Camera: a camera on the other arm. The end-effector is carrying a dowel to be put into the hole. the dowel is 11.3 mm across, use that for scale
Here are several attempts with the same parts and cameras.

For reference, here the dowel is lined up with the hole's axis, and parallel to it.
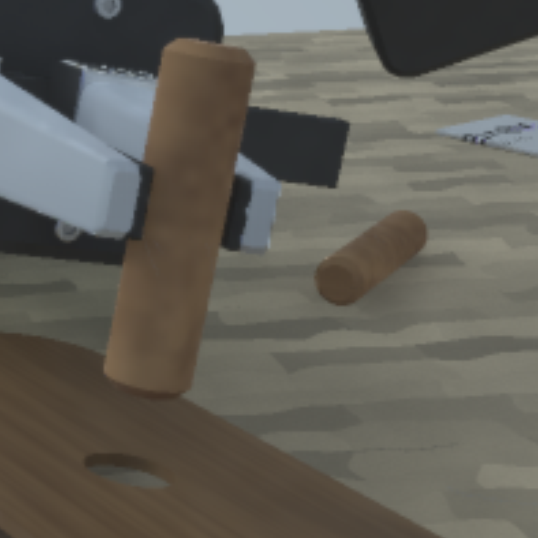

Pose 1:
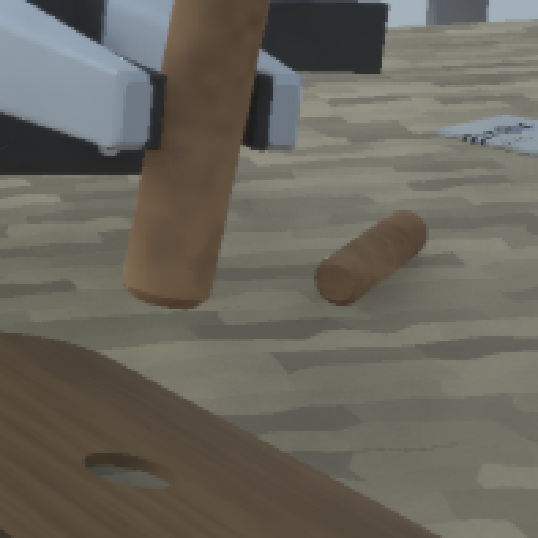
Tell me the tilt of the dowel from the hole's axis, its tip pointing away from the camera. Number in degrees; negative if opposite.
0.0

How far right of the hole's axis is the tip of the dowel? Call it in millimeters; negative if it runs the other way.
0
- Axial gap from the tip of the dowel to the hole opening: 23 mm

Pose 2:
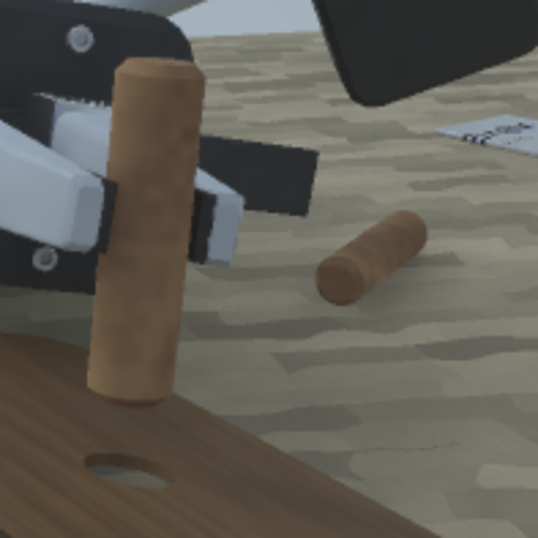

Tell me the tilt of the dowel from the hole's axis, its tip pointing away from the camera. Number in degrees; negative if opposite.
+2.2

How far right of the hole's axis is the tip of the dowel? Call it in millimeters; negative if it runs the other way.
-2
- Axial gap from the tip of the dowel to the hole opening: 8 mm

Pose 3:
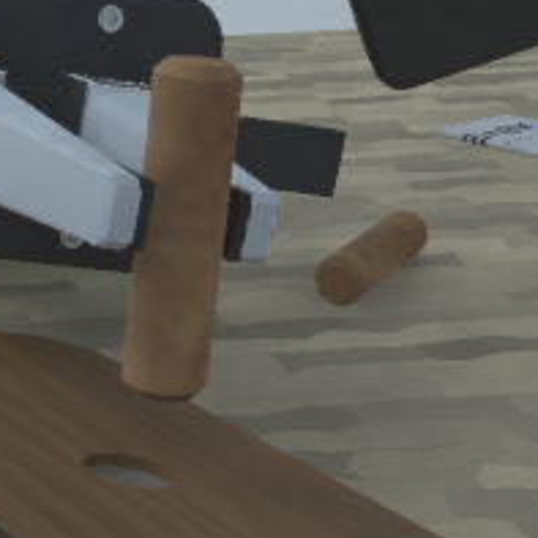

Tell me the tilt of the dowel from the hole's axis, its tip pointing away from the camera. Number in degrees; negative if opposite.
+5.2

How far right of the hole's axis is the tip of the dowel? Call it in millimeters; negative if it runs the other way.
+2
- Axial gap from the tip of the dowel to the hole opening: 9 mm

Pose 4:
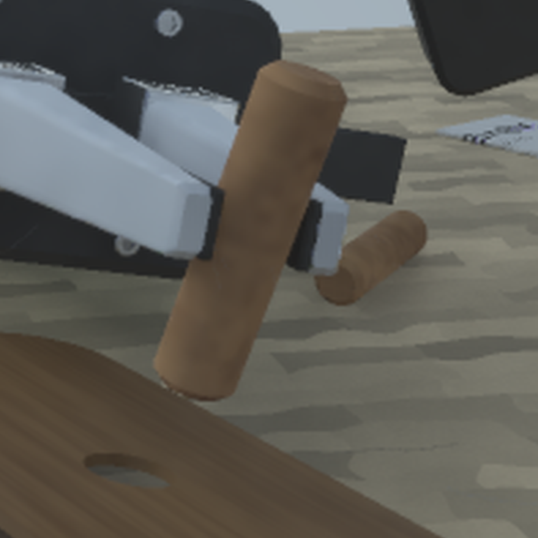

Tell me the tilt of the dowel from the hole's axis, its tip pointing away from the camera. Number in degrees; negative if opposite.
+8.3

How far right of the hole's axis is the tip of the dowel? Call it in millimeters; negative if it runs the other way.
+6
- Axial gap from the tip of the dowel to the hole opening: 10 mm

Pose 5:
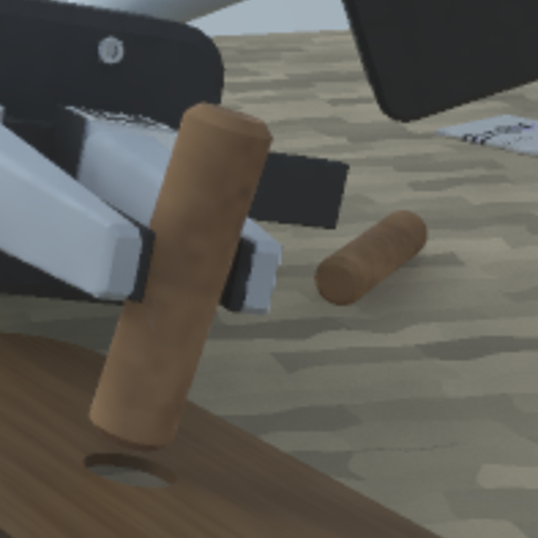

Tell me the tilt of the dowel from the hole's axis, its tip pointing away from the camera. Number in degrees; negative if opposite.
+1.4

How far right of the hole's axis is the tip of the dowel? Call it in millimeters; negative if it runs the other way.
-1
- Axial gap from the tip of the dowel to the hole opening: 3 mm

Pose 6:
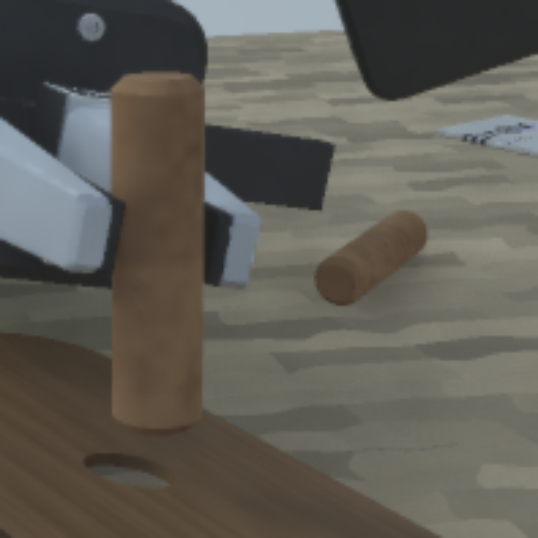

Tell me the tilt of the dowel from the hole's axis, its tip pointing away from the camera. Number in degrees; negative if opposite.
+3.6

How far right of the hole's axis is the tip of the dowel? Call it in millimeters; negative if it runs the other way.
+2
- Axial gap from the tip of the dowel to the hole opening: 7 mm

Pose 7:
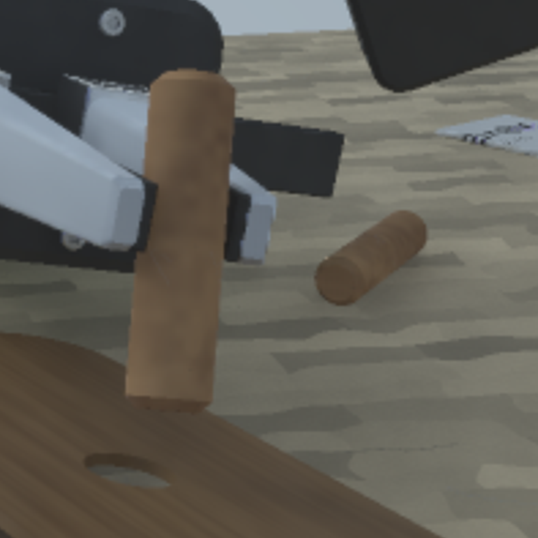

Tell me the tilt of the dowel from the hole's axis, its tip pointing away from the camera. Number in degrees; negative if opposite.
-16.1

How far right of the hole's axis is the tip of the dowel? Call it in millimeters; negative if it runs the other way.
+3
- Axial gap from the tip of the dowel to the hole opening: 7 mm
